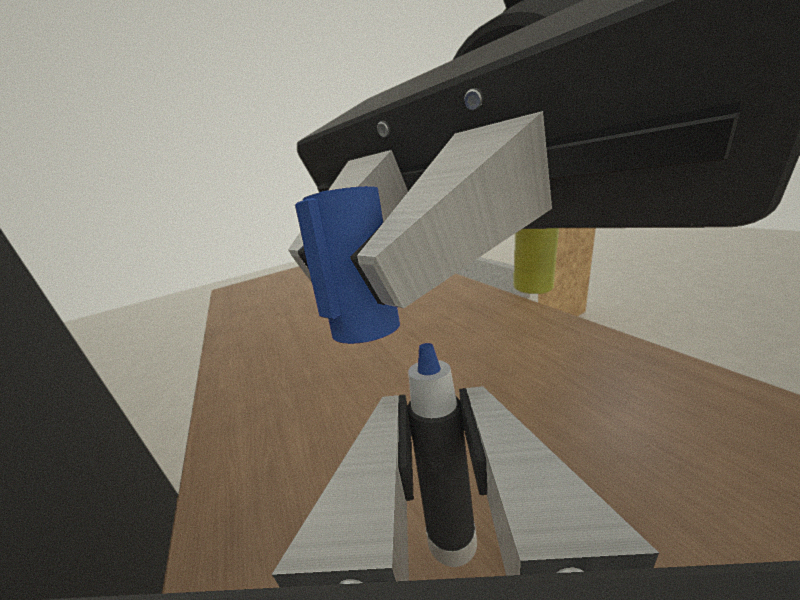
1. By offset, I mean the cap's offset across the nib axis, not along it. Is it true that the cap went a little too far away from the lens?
No
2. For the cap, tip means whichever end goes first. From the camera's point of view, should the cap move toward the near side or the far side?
Toward the far side.
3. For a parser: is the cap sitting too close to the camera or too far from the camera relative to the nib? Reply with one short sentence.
It is too close to the camera.
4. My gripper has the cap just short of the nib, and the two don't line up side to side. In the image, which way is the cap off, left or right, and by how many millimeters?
Left, 17 mm
